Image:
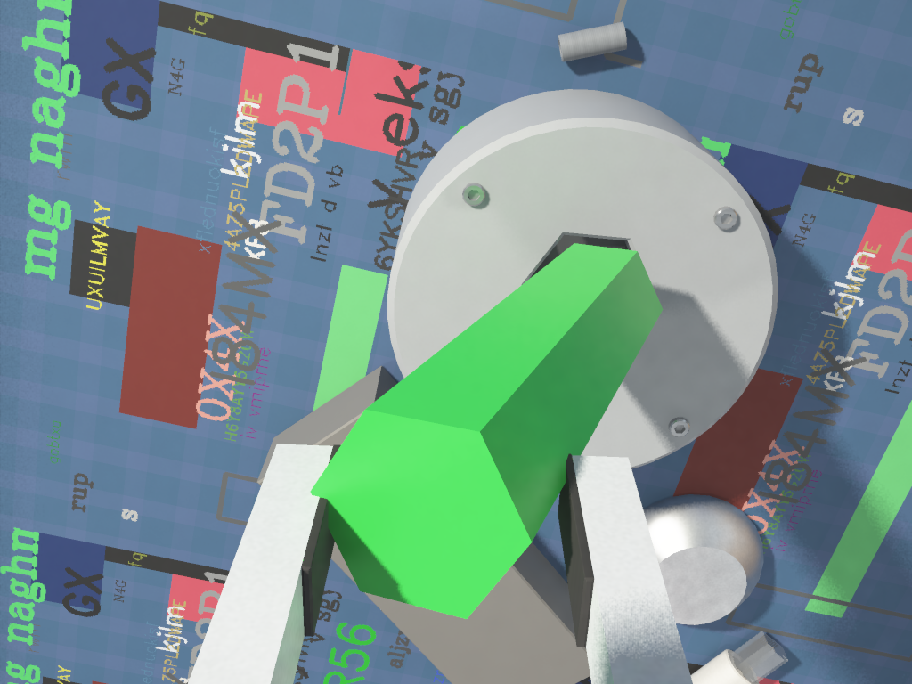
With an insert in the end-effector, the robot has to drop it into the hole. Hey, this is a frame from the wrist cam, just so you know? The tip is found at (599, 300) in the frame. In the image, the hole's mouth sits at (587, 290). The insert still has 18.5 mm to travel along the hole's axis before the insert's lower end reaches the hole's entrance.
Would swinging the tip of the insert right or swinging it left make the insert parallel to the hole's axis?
Left

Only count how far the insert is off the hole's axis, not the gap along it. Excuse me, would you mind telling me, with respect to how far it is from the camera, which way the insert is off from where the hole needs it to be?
Too near the camera

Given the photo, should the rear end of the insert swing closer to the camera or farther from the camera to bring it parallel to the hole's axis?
Farther

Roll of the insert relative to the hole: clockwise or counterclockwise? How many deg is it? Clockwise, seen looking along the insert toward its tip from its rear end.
Counterclockwise, 3.2 degrees
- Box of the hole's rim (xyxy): [528, 236, 647, 341]
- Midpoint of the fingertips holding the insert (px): (451, 479)
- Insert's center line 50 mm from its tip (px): (548, 361)
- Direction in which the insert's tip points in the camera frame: [0.34, -0.27, 0.90]
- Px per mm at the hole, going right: 3.9
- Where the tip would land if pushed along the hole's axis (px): (590, 273)
